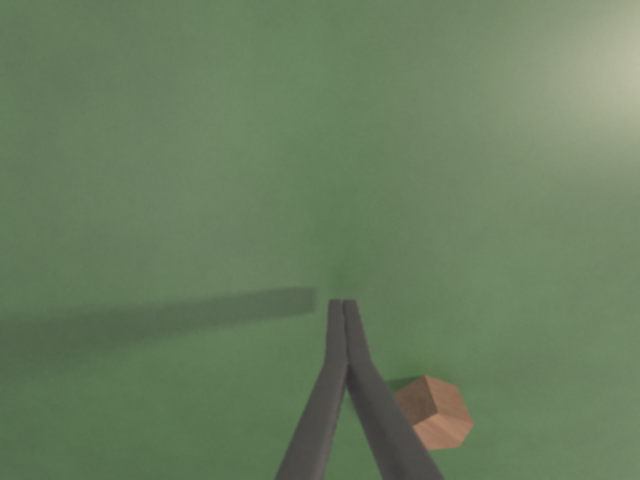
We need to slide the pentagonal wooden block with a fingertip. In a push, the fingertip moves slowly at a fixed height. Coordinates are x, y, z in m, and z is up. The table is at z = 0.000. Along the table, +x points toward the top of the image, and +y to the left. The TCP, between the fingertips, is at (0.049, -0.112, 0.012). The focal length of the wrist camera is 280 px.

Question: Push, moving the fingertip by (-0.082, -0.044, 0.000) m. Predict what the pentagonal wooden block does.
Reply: It slides, and turns counterclockwise by about 50° (seen from above).

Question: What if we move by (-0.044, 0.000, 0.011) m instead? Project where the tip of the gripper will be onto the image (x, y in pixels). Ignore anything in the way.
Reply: (339, 403)

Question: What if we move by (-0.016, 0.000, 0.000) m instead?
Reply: (340, 341)
